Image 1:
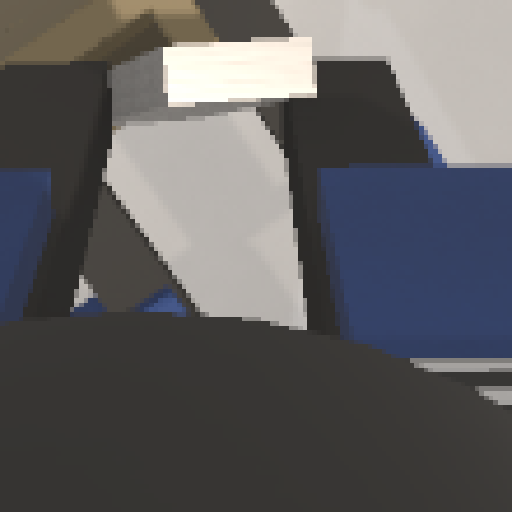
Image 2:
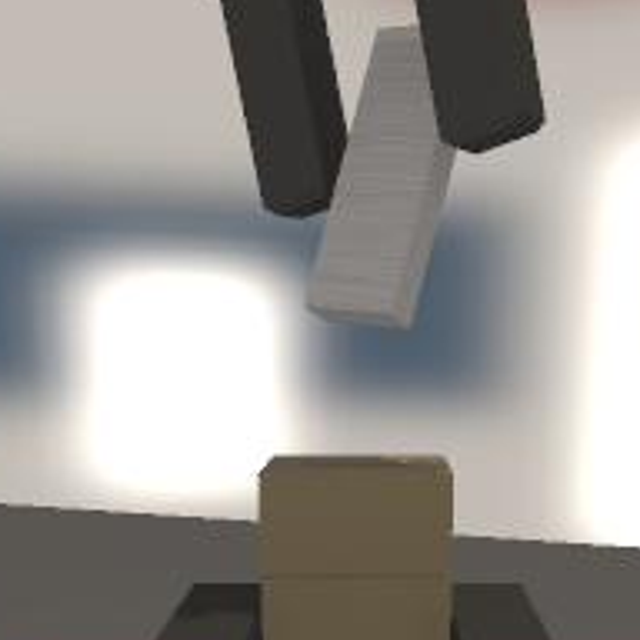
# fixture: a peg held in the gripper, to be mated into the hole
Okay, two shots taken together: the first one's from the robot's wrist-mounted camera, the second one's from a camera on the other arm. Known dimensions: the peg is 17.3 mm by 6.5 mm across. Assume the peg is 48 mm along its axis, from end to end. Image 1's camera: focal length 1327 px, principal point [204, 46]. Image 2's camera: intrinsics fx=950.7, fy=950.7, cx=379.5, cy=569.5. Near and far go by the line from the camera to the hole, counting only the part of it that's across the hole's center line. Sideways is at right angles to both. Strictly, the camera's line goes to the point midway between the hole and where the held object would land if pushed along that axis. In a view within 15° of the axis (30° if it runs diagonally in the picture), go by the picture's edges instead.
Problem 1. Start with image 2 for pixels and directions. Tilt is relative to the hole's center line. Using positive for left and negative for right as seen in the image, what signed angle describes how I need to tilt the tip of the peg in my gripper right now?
-15°
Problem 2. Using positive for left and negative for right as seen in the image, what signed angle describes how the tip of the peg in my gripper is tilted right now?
15°
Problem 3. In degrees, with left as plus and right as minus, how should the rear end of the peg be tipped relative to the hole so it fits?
+15°
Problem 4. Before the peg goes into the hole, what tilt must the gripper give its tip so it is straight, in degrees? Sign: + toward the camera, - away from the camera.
-14°
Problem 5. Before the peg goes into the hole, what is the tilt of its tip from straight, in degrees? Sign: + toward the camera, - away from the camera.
+14°
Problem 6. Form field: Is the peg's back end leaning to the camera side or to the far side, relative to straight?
The back end leans 14° to the far side.
